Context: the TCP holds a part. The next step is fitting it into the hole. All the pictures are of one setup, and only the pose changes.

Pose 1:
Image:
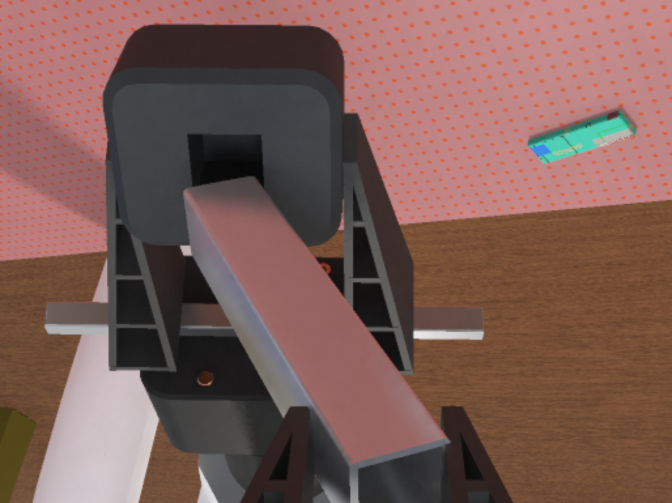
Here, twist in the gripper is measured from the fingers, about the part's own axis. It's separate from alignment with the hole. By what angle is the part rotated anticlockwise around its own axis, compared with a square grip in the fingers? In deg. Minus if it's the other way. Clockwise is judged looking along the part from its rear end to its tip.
0

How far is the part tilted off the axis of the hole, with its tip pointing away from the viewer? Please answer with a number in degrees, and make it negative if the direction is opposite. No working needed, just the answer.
+8

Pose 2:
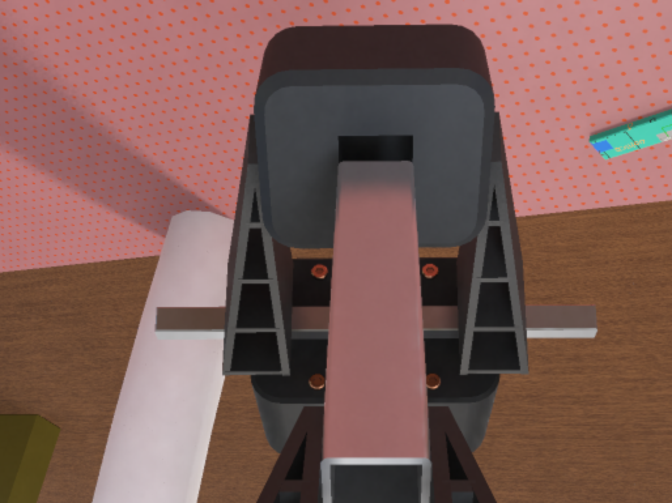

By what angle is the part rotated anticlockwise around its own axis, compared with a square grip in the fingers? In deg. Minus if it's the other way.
0

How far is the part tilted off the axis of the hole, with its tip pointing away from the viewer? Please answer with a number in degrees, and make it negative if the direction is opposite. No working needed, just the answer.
0

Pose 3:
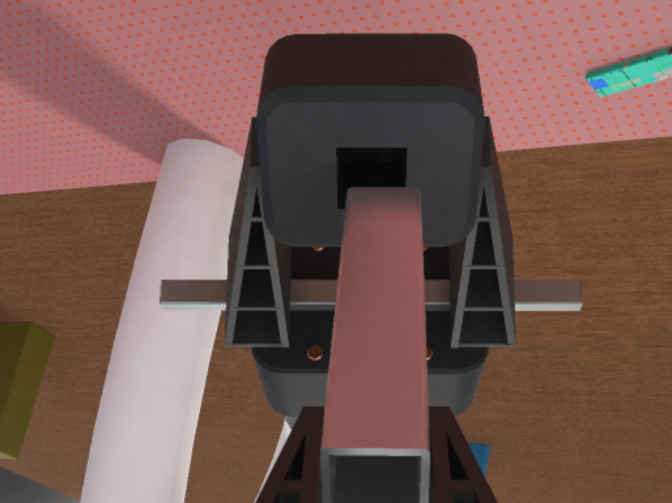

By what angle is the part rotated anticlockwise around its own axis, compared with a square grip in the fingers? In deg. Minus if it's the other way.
0

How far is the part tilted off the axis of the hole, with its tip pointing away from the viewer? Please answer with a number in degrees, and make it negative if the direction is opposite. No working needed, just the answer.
+10

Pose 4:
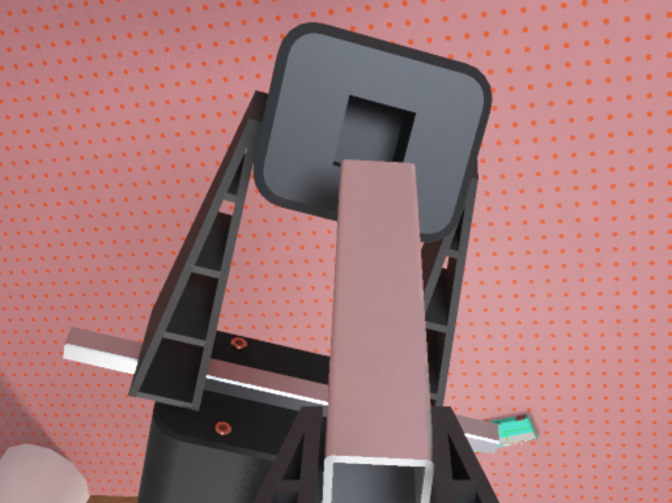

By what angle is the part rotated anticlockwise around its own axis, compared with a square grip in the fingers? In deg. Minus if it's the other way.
-4

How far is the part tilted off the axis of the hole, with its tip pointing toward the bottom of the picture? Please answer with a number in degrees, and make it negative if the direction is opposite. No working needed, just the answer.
-22

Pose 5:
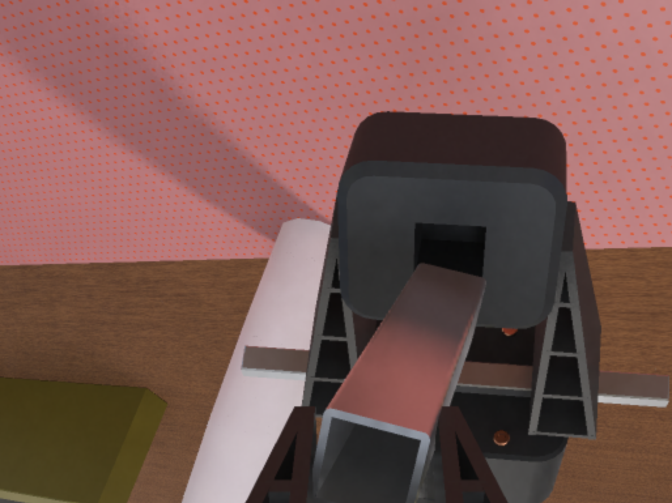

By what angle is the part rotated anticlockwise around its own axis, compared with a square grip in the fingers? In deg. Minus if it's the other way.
-12

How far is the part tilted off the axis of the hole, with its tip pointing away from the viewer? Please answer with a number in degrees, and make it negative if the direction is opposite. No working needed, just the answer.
+18

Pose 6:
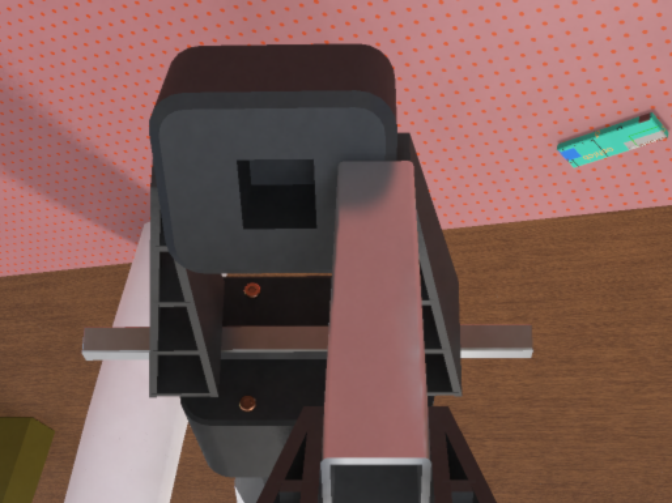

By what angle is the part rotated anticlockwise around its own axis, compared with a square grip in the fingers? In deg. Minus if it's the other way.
0

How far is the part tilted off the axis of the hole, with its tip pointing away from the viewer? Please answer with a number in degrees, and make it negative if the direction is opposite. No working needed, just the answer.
0

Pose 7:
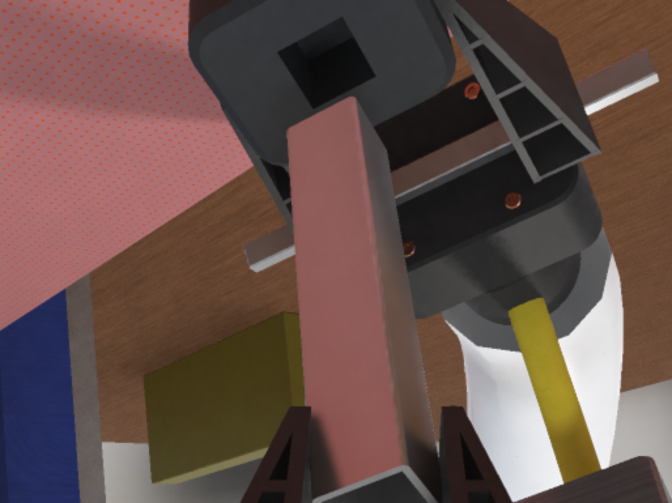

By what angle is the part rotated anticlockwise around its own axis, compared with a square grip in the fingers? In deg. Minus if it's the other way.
+27

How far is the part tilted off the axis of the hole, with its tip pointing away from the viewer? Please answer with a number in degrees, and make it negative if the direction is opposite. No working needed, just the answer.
0

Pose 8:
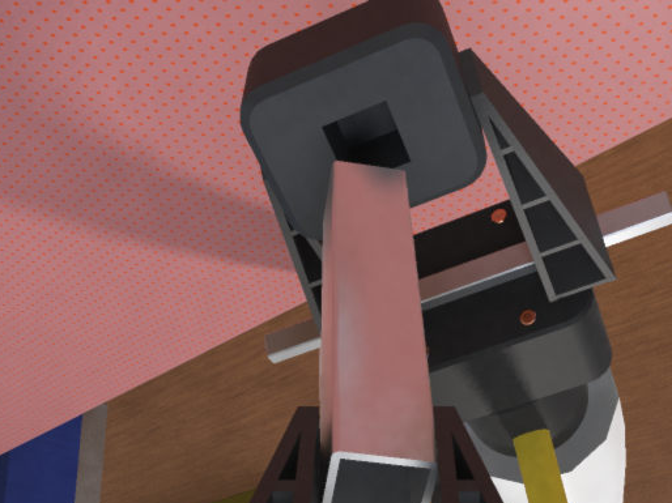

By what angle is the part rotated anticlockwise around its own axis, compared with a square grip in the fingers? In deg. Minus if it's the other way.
-10

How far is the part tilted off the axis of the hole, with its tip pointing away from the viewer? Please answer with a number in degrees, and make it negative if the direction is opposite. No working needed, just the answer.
0
